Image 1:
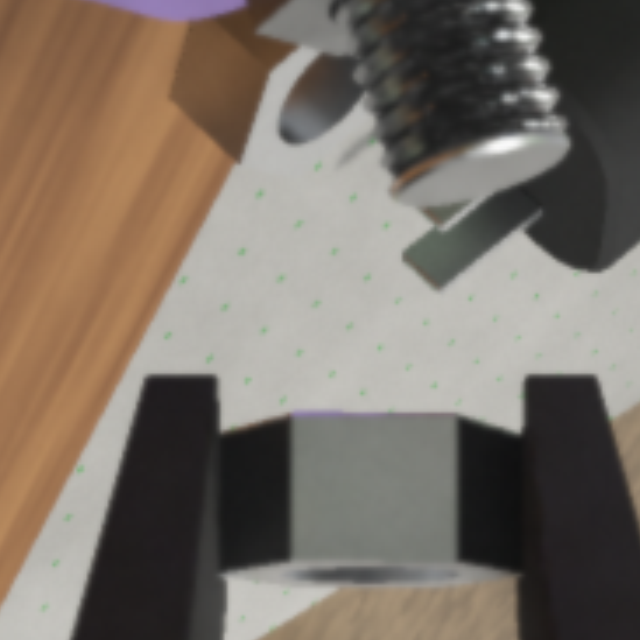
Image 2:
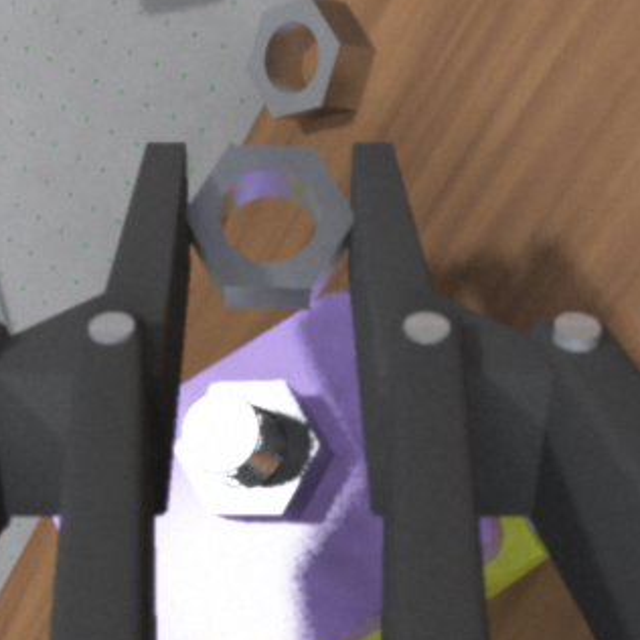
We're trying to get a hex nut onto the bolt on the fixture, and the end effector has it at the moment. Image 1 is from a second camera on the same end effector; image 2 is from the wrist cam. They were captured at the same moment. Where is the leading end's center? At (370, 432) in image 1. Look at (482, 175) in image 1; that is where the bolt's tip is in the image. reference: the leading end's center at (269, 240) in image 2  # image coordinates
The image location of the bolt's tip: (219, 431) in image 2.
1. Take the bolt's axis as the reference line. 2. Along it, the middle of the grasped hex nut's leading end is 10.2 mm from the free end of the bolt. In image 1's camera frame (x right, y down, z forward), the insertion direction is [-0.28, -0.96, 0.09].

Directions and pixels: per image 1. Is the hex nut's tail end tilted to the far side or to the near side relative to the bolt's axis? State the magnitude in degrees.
near side, 1°

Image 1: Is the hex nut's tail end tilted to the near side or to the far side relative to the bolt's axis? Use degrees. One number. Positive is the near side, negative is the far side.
1

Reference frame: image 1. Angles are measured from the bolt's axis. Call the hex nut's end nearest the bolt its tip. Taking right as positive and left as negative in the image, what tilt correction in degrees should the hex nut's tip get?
-16°

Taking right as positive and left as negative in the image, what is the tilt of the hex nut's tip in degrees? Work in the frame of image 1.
16°

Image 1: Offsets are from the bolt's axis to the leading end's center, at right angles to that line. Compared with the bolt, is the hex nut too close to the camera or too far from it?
Too far
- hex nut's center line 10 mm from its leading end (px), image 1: (370, 572)
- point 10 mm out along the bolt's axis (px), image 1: (528, 328)
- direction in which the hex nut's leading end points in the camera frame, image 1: [0.00, -1.00, 0.10]
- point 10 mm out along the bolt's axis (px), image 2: (196, 418)
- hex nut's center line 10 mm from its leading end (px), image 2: (269, 215)
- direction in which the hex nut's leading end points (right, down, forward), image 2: [0.00, 0.32, 0.95]
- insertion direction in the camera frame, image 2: [0.28, 0.31, 0.91]
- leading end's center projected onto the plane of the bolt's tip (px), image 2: (289, 262)
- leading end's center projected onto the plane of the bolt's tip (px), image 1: (331, 297)
